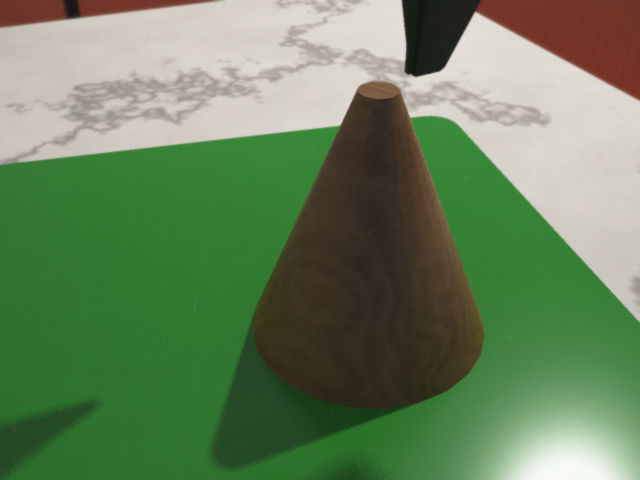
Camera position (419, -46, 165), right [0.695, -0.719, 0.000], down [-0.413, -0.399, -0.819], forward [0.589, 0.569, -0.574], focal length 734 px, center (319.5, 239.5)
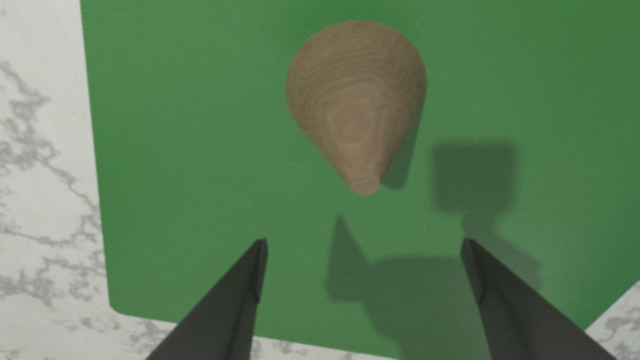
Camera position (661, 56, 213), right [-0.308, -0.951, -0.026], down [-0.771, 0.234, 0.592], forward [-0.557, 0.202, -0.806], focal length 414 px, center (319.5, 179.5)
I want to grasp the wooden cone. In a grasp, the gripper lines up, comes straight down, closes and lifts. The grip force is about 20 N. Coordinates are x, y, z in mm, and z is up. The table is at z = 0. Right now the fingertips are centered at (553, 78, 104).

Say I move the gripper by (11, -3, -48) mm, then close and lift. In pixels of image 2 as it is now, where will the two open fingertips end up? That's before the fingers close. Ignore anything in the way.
(278, 150) and (438, 148)

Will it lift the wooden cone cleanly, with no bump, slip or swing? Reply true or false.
true

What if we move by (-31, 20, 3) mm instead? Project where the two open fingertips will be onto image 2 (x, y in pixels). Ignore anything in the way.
(249, 311) and (421, 312)

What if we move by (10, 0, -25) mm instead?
(266, 185) and (443, 184)

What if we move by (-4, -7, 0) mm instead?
(289, 248) and (482, 248)

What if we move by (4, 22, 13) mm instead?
(200, 277) and (404, 278)

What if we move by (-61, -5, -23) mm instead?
(329, 294) and (474, 294)

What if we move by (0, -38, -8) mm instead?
(366, 209) and (564, 208)

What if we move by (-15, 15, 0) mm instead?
(246, 279) and (426, 279)
